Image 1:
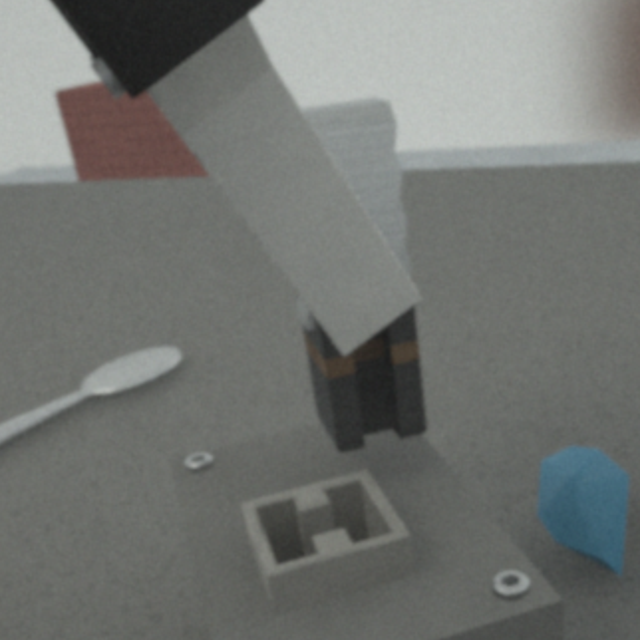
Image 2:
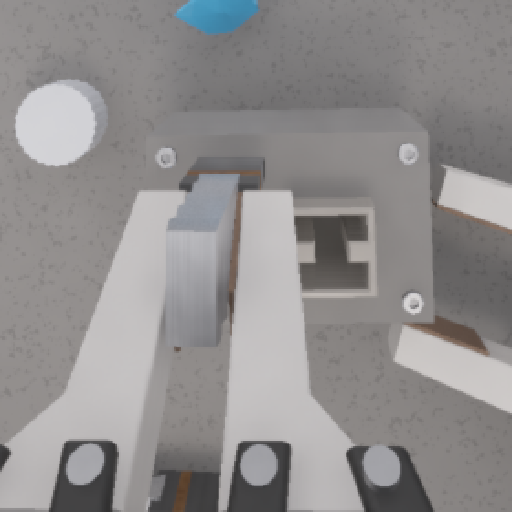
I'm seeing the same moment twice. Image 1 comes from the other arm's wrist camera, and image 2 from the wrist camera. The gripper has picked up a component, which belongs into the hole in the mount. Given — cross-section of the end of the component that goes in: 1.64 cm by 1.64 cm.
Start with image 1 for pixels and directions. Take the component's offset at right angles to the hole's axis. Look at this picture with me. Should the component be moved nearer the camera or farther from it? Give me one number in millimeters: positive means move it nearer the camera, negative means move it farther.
+27.0 mm
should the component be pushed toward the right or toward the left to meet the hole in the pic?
toward the left
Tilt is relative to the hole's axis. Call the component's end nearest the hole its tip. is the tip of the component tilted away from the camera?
no
